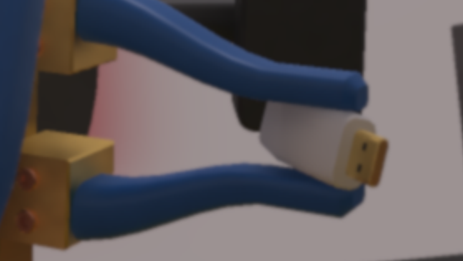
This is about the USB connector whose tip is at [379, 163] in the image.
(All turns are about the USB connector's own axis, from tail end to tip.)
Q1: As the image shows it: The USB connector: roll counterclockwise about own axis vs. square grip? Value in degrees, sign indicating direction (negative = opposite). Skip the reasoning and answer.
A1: -15
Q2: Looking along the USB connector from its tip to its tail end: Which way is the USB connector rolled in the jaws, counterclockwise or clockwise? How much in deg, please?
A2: clockwise, 15°
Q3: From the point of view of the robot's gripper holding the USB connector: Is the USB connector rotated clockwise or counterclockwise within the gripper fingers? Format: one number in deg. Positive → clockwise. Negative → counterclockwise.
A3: -15
